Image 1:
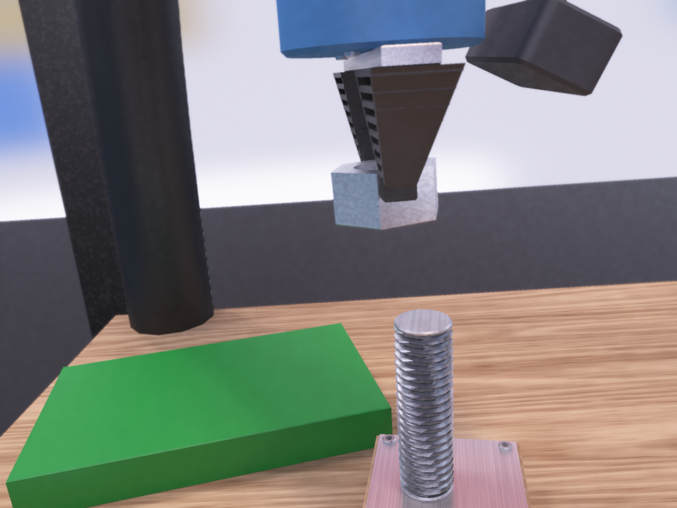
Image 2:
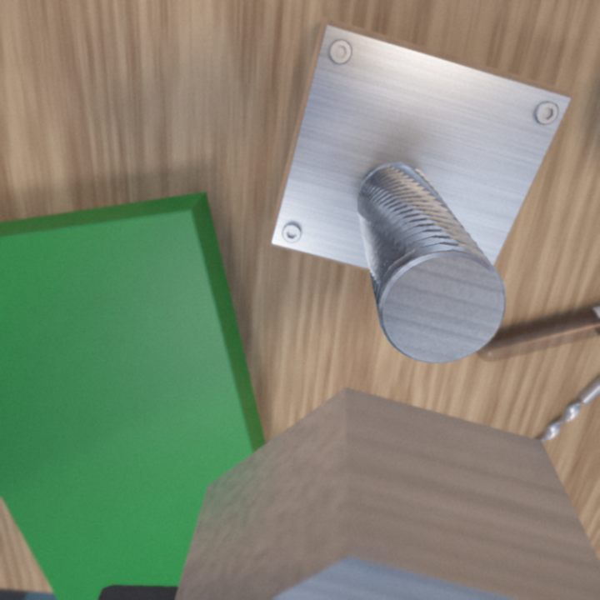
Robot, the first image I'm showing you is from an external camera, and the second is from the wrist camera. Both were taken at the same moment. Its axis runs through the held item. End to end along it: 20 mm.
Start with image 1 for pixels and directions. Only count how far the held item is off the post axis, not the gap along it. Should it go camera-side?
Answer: Yes.
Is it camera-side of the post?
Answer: No.
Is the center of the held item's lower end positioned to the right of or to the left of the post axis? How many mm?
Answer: Left, 12 mm
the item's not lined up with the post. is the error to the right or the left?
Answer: to the left
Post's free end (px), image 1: (422, 320)
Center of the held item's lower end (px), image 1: (388, 215)
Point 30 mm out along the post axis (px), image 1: (421, 248)
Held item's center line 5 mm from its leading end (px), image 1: (387, 203)
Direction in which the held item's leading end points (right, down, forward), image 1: [0.10, 0.96, 0.28]
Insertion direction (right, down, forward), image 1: [0.07, 0.95, 0.30]
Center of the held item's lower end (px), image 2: (382, 527)
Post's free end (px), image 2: (442, 311)
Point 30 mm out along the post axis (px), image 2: (487, 415)
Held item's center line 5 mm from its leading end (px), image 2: (385, 564)
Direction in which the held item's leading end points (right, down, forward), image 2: [0.07, -0.47, 0.88]
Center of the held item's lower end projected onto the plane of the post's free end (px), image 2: (362, 356)
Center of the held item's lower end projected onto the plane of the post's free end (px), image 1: (392, 308)
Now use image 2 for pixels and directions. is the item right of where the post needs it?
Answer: no
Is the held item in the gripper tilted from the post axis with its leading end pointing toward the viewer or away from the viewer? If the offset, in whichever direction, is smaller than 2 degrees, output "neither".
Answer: neither
